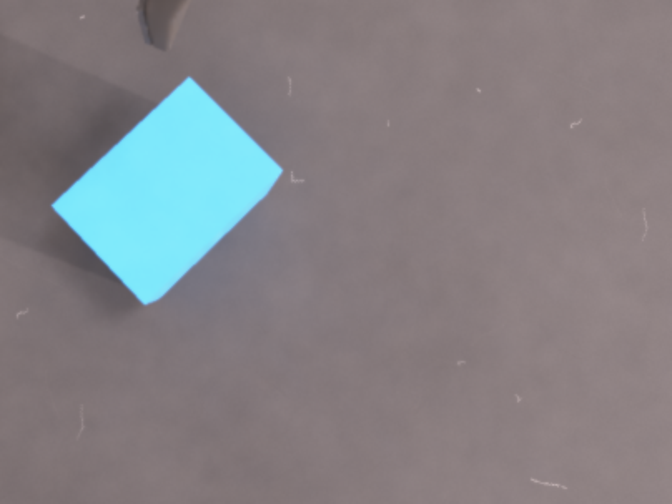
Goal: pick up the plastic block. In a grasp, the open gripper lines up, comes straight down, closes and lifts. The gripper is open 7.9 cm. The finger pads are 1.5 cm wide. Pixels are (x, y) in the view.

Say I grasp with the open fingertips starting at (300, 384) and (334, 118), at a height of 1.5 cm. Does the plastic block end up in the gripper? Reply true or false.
false
